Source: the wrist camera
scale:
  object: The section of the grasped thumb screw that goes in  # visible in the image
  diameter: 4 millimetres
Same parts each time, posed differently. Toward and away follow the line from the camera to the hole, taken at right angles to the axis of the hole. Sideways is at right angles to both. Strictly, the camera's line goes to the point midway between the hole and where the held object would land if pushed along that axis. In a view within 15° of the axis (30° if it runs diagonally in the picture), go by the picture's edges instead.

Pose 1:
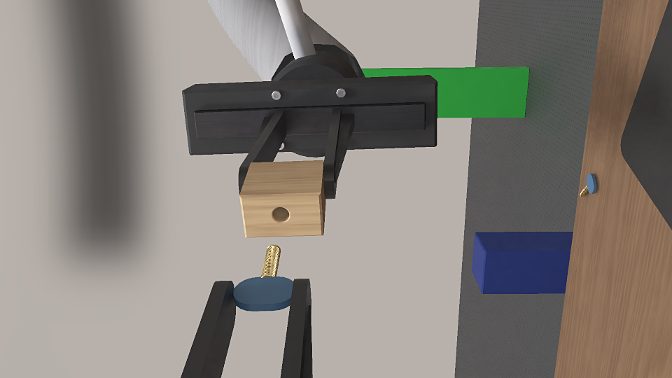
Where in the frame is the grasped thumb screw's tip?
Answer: (273, 250)
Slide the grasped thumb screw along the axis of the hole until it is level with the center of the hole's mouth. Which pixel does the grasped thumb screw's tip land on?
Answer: (280, 215)
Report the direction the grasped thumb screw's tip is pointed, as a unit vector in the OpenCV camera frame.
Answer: [0.02, -0.46, 0.89]

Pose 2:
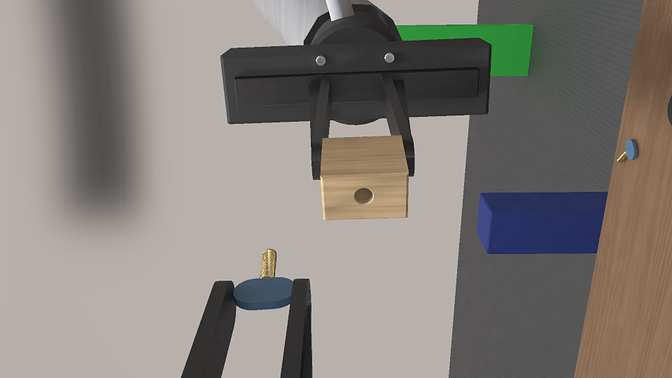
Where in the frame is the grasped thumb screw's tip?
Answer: (270, 254)
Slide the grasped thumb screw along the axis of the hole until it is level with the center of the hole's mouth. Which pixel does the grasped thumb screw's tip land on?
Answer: (274, 229)
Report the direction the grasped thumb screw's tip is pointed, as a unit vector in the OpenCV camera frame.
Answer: [-0.04, -0.39, 0.92]

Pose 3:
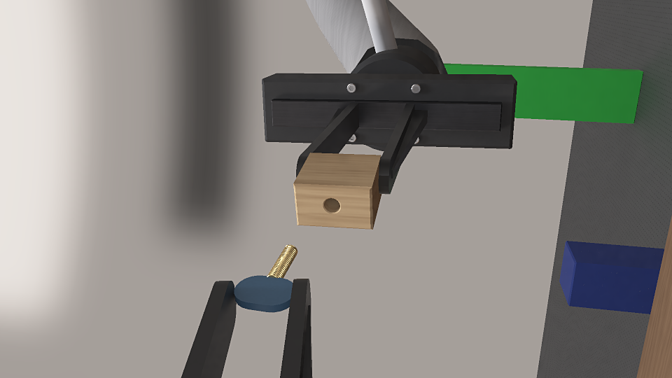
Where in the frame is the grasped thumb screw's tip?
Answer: (291, 250)
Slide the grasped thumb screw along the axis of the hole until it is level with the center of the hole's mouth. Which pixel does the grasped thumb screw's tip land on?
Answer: (312, 203)
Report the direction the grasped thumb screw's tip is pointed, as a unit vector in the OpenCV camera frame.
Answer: [0.26, -0.46, 0.85]

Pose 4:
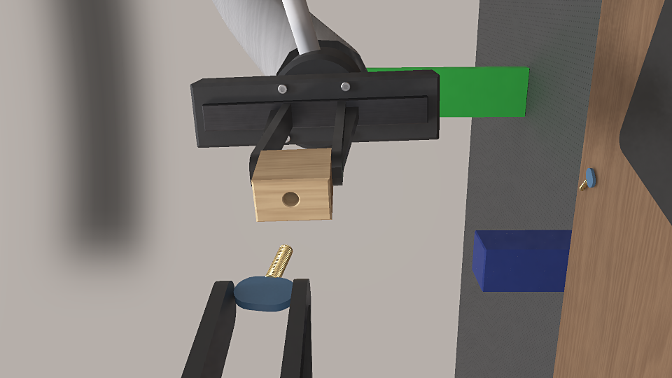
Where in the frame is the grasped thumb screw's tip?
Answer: (286, 250)
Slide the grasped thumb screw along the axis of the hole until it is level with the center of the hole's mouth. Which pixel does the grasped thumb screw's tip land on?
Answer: (294, 201)
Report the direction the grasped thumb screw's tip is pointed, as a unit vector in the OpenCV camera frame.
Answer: [0.19, -0.46, 0.87]

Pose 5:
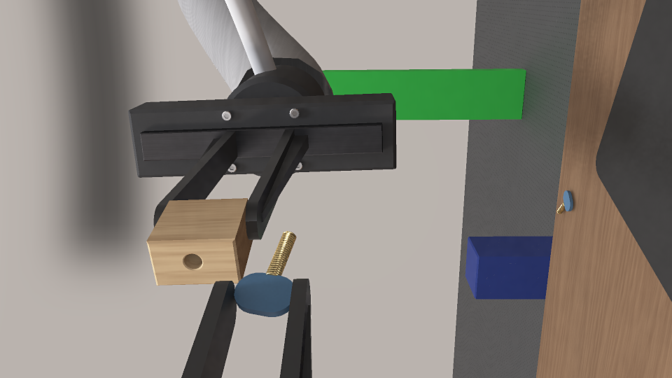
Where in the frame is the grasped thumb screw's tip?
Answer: (289, 235)
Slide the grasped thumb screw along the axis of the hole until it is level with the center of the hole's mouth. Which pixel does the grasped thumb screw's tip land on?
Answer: (290, 232)
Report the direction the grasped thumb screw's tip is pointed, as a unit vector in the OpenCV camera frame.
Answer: [0.26, -0.69, 0.67]

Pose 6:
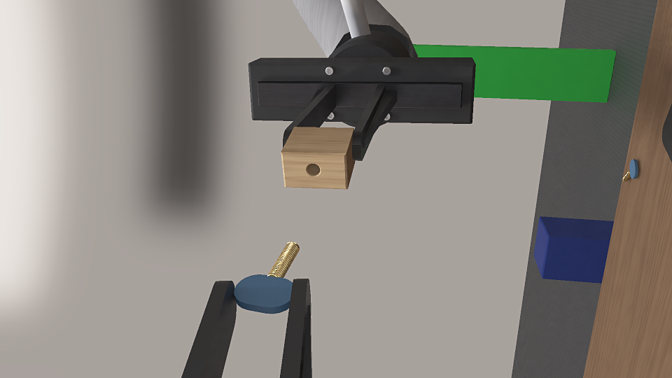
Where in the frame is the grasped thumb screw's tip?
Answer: (293, 246)
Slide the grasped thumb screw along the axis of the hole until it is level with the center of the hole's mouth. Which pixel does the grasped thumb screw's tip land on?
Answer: (329, 147)
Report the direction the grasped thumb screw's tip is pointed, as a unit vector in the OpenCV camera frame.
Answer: [0.30, -0.51, 0.81]

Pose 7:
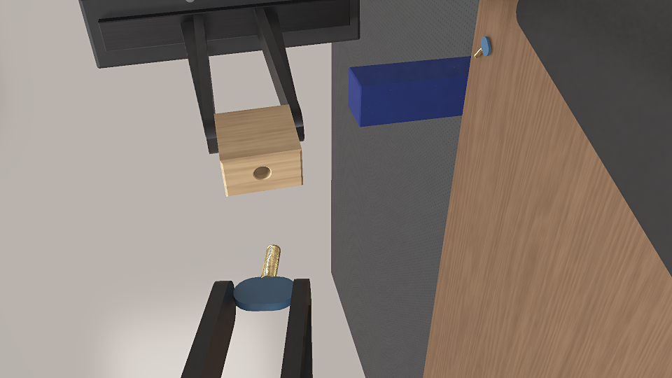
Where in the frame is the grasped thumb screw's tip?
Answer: (273, 250)
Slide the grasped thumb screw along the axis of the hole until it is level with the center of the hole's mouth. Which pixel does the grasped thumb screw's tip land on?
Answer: (260, 180)
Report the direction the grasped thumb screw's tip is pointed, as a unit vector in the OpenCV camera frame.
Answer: [0.02, -0.46, 0.89]

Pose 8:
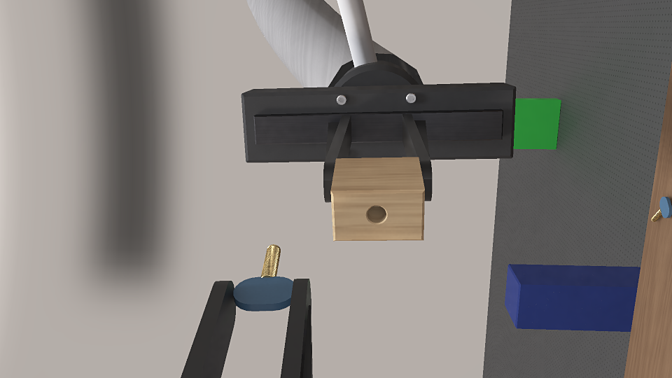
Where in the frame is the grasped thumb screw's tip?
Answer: (273, 250)
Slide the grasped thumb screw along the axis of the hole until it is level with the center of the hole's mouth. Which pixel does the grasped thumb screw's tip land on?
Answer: (274, 248)
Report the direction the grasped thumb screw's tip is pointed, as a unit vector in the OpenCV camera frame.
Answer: [0.02, -0.46, 0.89]
